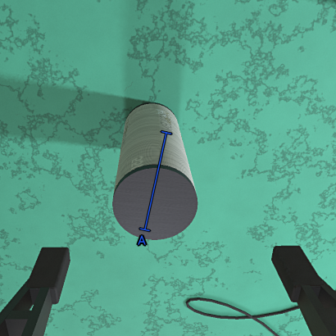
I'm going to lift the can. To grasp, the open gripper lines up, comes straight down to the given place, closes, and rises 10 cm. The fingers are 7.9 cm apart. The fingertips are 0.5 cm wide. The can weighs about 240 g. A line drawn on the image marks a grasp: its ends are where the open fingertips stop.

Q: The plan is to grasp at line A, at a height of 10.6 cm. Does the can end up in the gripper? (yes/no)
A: yes
